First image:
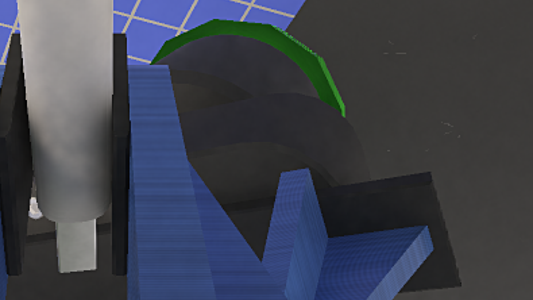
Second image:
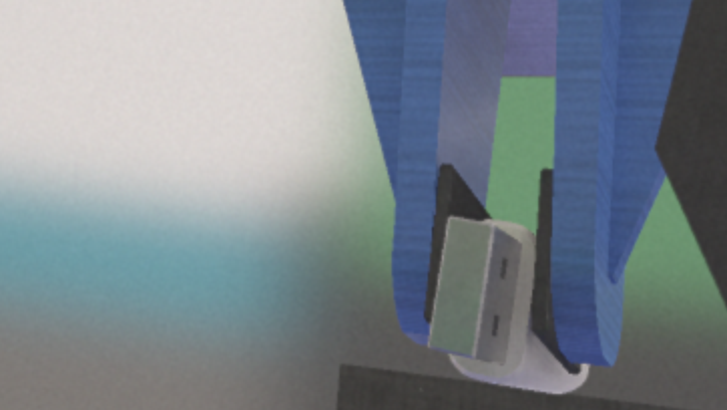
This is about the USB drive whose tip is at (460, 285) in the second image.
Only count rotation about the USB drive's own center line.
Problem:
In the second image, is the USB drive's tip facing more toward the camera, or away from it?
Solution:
toward
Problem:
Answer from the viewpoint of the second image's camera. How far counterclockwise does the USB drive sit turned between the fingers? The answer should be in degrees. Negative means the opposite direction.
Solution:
-6
